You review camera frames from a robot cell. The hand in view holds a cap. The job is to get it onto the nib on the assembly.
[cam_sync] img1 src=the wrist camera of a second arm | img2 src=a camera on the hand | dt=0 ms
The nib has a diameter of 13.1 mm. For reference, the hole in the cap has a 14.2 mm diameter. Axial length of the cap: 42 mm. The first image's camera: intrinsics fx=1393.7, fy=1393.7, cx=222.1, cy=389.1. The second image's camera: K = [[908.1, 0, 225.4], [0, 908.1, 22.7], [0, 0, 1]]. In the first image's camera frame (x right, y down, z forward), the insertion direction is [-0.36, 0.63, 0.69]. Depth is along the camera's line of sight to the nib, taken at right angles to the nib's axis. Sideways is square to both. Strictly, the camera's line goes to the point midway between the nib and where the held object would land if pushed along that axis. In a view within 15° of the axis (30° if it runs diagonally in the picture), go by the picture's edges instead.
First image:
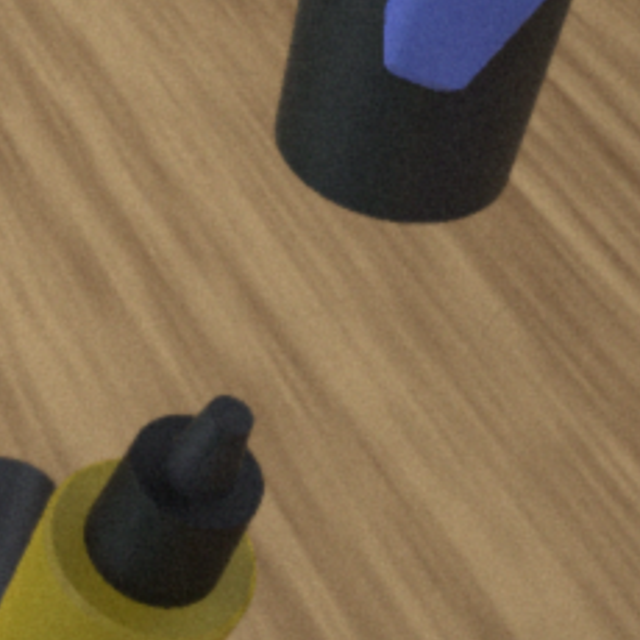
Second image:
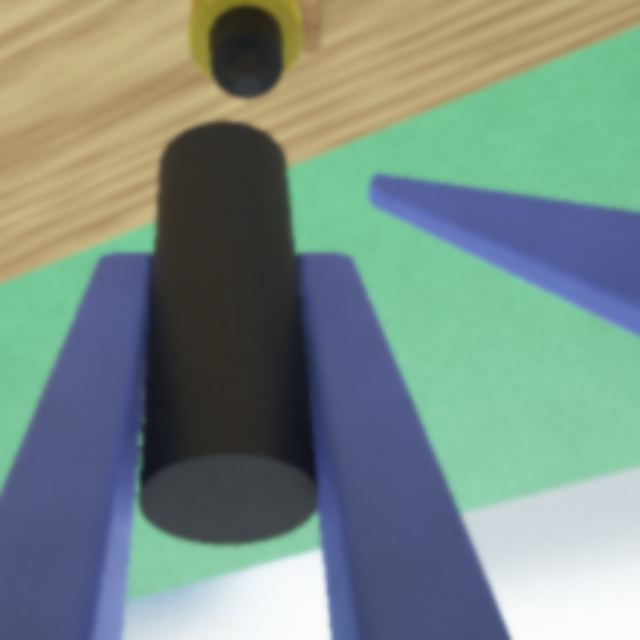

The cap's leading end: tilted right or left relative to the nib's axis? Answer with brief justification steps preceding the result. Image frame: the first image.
Leading end at (391, 148)
10 mm back along its center line: (425, 22)
If it were straight, that would be at (461, 31)
The difference has a component of 34.6 px left
At about 15.73 px/mm, that's 34.6 / 15.73 = 2.2 mm
Its rear end leans asin(2.2 / 10) = 13° that way, so its leading end points right
Answer: Right
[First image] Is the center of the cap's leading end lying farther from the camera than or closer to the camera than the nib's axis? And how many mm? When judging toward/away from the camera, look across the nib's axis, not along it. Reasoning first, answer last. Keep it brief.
The first image: leading end at (391, 148), nib at (231, 414)
The second image: leading end at (223, 166), nib at (248, 87)
Let g be the gap along the axis, d the offset away from the first image's camera, and s the offset to the right in the first image
s ≈ 0.2 mm
In the first image it looks 21.3 mm out along the axis: 0.72 g + 0.7 d = 21.3
In the second image it looks -3.7 mm across the axis (right is positive): -0.94 d + 0.35 s = -3.7
Solving: g = 25.7 mm, d = 4.0 mm
Answer: 4.0 mm farther
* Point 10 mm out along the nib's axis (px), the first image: (280, 330)
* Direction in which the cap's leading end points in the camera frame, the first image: [-0.13, 0.68, 0.73]
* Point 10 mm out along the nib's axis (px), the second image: (249, 118)
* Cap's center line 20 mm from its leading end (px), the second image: (225, 296)
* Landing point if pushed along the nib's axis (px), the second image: (223, 79)
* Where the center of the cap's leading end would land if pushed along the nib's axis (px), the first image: (251, 385)
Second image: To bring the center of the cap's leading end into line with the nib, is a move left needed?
No
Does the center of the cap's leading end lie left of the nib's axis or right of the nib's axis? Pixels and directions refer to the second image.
Left
